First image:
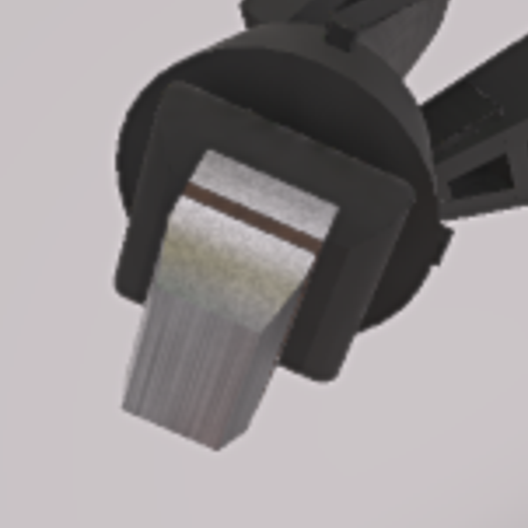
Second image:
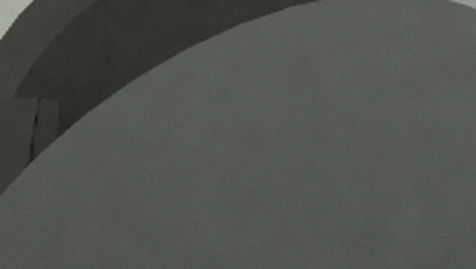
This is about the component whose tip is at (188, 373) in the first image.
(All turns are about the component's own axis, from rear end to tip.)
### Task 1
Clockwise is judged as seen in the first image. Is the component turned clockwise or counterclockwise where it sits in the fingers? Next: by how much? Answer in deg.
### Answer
Clockwise, 30 degrees

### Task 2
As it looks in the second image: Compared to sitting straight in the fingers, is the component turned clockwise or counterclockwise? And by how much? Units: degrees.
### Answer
Counterclockwise, 30 degrees

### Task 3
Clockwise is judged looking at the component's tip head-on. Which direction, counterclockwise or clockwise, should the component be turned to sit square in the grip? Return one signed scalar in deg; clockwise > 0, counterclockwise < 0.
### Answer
-30

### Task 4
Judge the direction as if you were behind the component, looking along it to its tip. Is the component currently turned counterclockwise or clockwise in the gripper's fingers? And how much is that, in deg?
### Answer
Counterclockwise, 30 degrees
